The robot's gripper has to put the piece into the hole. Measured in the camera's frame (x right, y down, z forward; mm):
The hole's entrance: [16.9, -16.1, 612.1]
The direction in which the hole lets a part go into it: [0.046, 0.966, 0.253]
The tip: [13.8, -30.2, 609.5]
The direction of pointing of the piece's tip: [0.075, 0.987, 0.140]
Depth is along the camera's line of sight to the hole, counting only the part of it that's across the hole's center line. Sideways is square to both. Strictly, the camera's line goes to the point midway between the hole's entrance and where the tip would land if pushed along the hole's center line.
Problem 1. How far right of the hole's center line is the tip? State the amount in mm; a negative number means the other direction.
-2.4
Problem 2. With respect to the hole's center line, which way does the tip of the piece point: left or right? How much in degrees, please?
Right, 2 degrees
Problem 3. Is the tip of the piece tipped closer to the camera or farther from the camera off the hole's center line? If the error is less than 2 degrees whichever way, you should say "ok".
Closer
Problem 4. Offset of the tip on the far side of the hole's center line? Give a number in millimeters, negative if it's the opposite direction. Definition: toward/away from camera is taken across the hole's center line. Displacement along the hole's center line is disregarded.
+1.0
